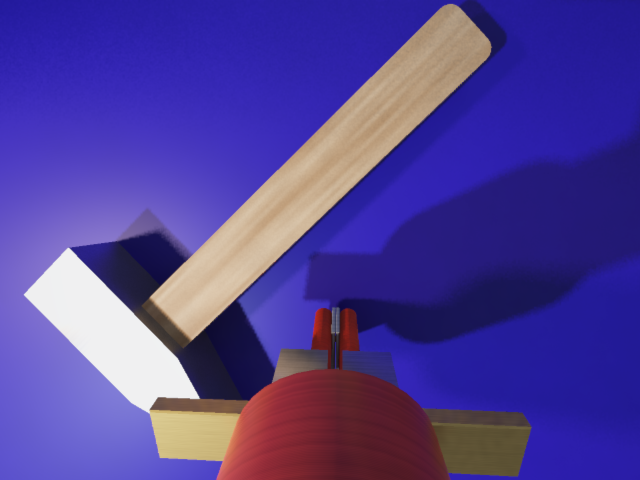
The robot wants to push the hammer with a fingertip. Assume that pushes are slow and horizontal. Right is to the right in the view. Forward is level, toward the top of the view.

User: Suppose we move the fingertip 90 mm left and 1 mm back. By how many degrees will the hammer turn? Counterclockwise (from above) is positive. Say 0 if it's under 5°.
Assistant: 0

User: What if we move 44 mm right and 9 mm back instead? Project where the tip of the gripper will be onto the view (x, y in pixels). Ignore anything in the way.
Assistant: (425, 345)
